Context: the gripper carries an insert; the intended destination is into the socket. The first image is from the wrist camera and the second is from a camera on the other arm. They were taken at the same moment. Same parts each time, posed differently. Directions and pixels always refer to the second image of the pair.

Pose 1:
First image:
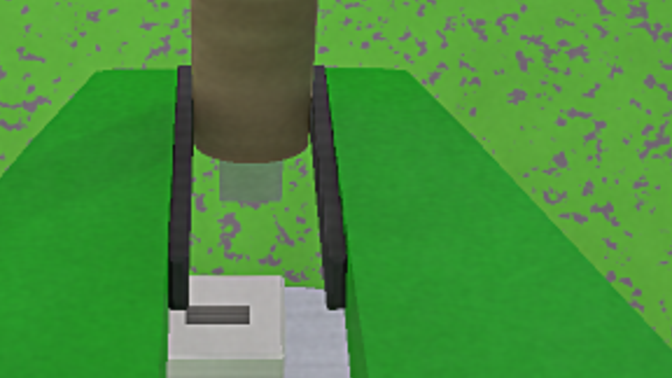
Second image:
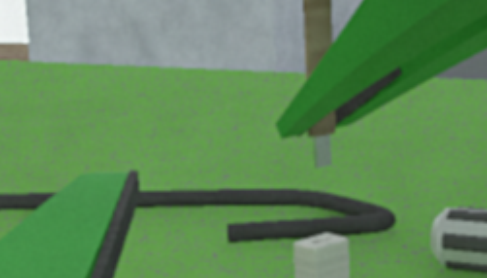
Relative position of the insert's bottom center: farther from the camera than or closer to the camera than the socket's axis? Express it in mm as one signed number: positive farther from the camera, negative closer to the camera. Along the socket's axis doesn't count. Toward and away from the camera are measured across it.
3

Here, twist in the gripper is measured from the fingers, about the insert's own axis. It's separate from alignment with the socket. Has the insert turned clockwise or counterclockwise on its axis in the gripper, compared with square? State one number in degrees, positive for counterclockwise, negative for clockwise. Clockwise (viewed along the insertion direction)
0.0

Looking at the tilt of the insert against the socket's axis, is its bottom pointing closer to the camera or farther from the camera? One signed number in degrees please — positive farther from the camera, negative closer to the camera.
0.0
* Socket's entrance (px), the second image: (321, 240)
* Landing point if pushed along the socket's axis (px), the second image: (325, 237)
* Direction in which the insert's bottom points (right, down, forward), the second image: [0.04, 0.98, 0.21]

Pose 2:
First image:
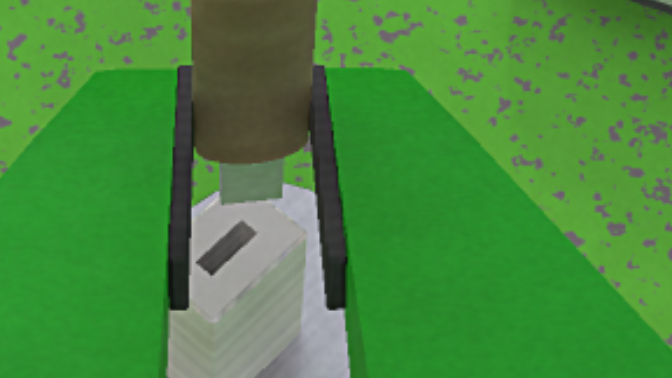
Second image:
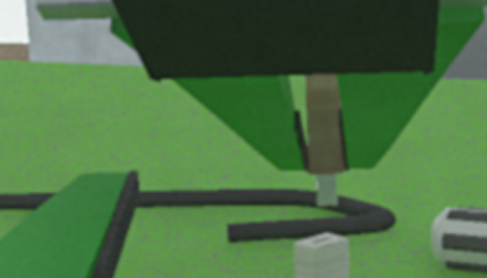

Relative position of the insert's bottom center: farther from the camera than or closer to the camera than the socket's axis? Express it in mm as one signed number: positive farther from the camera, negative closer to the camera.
0

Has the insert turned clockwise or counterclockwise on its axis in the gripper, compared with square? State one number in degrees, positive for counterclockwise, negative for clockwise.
6.8

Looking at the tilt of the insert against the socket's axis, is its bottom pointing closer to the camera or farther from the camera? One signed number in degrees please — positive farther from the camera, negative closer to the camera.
0.0
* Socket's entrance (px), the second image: (321, 240)
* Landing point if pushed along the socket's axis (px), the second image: (328, 240)
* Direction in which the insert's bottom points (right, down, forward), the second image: [0.04, 0.98, 0.21]

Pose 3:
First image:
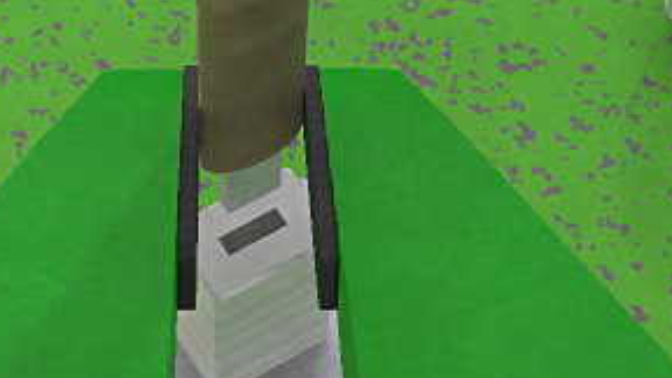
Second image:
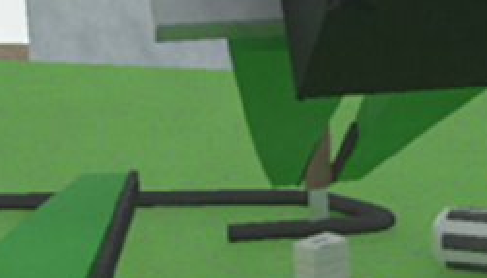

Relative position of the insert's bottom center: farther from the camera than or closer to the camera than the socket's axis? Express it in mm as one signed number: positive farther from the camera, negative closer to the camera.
0

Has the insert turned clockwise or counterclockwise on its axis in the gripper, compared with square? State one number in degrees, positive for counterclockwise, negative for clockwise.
30.9

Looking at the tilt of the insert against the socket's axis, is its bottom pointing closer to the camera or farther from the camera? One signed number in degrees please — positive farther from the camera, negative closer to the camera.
0.1
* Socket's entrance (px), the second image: (321, 240)
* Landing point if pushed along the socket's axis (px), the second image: (320, 240)
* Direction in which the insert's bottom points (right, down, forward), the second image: [0.04, 0.98, 0.22]

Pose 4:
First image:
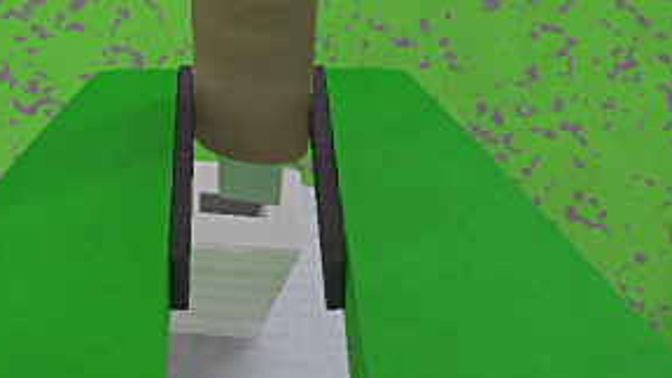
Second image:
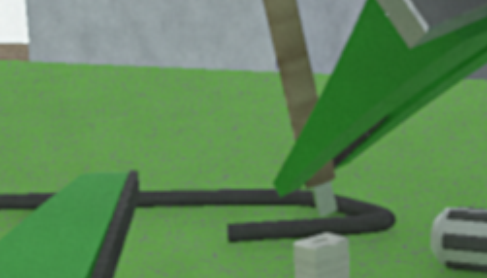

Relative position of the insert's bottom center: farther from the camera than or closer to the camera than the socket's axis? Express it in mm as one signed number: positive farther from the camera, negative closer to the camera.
-2

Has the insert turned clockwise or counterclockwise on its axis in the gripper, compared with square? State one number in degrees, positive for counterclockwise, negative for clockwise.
-10.9

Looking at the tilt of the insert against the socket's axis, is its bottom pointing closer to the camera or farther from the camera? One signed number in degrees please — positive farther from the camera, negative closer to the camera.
4.4
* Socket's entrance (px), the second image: (321, 240)
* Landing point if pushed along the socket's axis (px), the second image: (328, 242)
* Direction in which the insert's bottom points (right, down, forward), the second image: [0.21, 0.93, 0.28]

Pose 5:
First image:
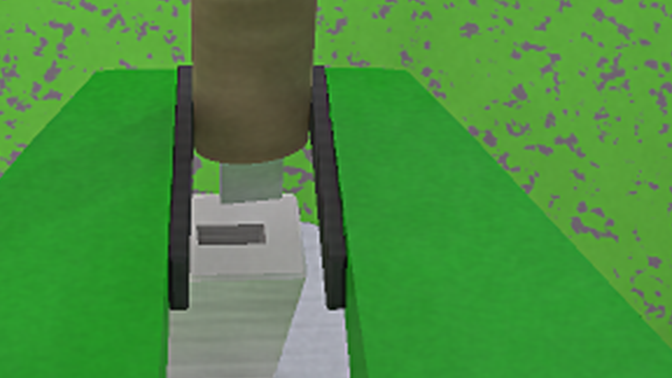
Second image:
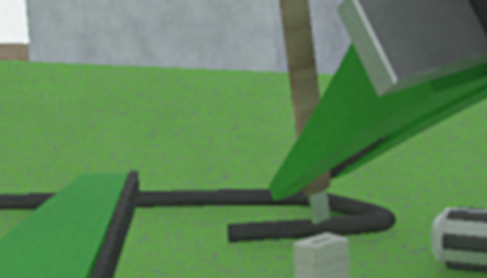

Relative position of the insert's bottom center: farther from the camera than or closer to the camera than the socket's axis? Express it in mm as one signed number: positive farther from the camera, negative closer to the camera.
1

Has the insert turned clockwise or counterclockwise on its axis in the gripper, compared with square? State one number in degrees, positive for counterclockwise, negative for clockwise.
6.5

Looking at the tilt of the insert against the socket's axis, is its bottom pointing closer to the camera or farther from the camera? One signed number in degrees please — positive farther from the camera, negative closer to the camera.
5.9
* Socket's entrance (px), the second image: (321, 240)
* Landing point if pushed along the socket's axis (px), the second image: (321, 238)
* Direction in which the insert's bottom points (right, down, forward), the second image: [0.12, 0.94, 0.31]

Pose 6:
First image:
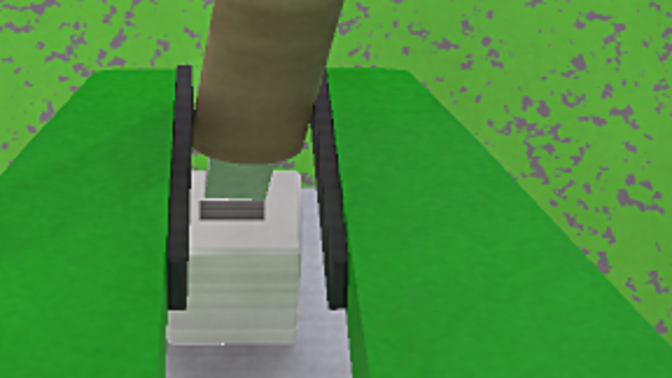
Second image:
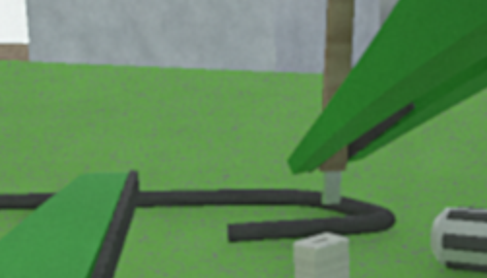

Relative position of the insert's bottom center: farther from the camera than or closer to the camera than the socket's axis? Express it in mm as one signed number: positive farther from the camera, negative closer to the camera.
-3

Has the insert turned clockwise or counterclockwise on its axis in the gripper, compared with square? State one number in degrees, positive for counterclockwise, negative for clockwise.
0.0

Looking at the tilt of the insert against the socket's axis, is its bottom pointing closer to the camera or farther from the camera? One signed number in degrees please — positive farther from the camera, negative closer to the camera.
-4.0
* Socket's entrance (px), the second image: (321, 240)
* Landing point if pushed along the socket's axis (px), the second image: (332, 242)
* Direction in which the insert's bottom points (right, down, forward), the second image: [-0.05, 0.99, 0.15]
